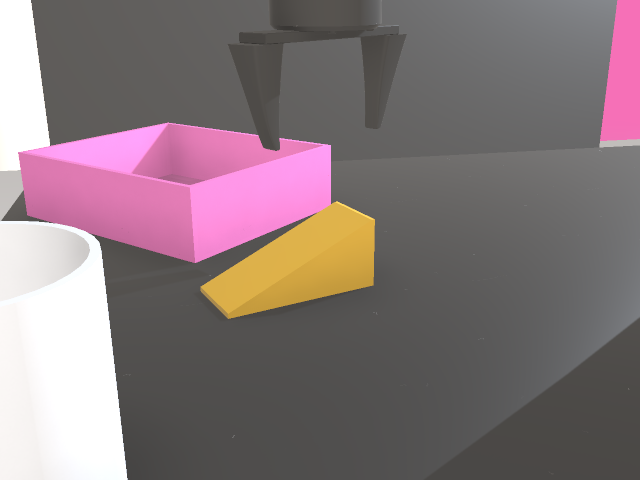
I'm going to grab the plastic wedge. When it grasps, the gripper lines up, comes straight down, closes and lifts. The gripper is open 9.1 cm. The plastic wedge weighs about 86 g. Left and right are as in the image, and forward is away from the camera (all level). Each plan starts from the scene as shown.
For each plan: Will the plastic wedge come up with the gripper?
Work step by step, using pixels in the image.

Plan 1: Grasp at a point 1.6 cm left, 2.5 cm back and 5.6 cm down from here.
Open fingertips: (247, 250) and (348, 216)
Their height above the table: 2.4 cm
Way in: clear.
The fingers overlap it by 1.1 cm from their tips.
They meet a corner or a slope.
That's too steep for friction to hold.
Answer: No.

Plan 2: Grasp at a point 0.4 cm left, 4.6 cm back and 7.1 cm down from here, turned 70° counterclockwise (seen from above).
Open fingertips: (289, 244) and (356, 292)
Their height above the table: 0.9 cm
Way in: clear.
The fingers overlap it by 2.6 cm from their tips.
Width at the pads: 4.3 cm
Once gripped, the pads press on it head-on.
Weight: about 86 g
Center of mass: (307, 262), 0.9 cm horizontally from the middle of where it's gripped
The pads can hold that.
Answer: Yes.

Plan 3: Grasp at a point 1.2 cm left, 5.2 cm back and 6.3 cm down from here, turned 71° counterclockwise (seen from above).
Open fingertips: (276, 236) and (344, 283)
Their height above the table: 1.7 cm
Way in: clear.
The fingers overlap it by 1.5 cm from their tips.
Width at the pads: 4.3 cm
Once gripped, the pads press on it head-on.
Weight: about 86 g
Center of mass: (307, 262), 0.0 cm horizontally from the middle of where it's gripped
The pads can hold that.
Answer: Yes.

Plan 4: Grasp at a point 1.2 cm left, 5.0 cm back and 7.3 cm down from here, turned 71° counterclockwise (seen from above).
Open fingertips: (275, 250) and (343, 298)
Their height above the table: 0.7 cm
Way in: clear.
The fingers overlap it by 2.4 cm from their tips.
Width at the pads: 4.3 cm
Once gripped, the pads press on it head-on.
Weight: about 86 g
Center of mass: (307, 262), 0.0 cm horizontally from the middle of where it's gripped
The pads can hold that.
Answer: Yes.

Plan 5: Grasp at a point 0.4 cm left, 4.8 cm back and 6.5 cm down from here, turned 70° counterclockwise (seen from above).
Open fingertips: (289, 236) and (357, 283)
Their height above the table: 1.5 cm
Way in: clear.
The fingers overlap it by 2.0 cm from their tips.
Width at the pads: 4.3 cm
Once gripped, the pads press on it head-on.
Weight: about 86 g
Center of mass: (307, 262), 0.9 cm horizontally from the middle of where it's gripped
The pads can hold that.
Answer: Yes.
